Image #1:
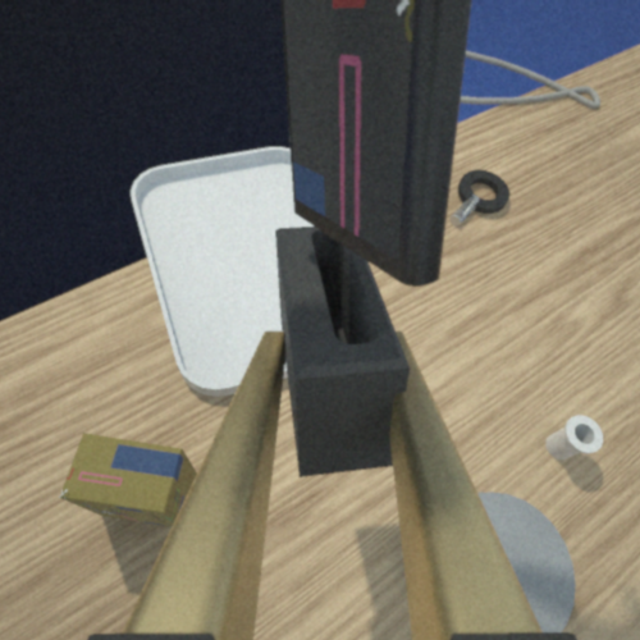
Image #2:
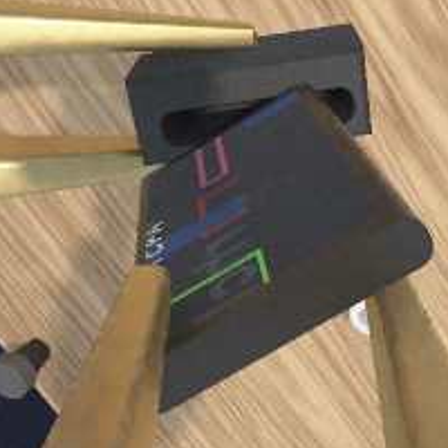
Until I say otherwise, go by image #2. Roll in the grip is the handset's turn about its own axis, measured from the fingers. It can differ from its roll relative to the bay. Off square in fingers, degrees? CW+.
-29°

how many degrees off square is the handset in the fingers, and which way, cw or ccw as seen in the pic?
29° ccw

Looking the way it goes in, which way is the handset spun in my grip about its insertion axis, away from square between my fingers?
Counterclockwise

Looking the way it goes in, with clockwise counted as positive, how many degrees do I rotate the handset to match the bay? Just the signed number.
+21

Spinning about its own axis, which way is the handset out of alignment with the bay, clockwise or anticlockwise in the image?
It's out anticlockwise.

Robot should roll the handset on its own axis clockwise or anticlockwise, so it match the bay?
clockwise

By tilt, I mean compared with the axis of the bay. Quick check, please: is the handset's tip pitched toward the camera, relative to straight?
No

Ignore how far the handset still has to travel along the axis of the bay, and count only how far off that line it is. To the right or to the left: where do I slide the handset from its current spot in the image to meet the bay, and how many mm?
To the right, 8.0 mm

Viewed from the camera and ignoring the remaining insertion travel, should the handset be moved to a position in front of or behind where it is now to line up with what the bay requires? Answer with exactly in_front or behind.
in_front

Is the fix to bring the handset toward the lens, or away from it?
Toward the lens, 4.5 mm.

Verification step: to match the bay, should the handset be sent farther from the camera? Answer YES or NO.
NO

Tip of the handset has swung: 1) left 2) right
1

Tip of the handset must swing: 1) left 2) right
2

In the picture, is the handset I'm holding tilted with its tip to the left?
Yes
